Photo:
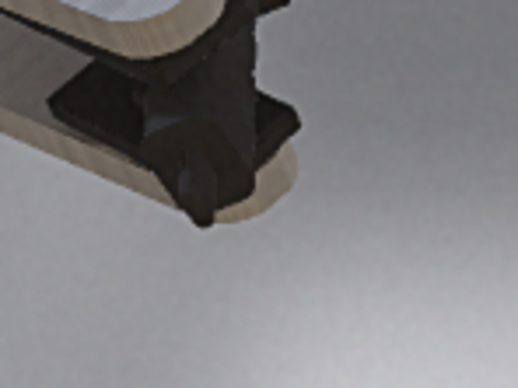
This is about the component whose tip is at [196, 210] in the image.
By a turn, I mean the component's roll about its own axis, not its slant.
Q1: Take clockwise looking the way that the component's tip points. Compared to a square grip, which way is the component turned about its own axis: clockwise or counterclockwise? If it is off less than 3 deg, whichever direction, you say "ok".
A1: Clockwise

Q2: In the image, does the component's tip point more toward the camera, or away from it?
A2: Toward
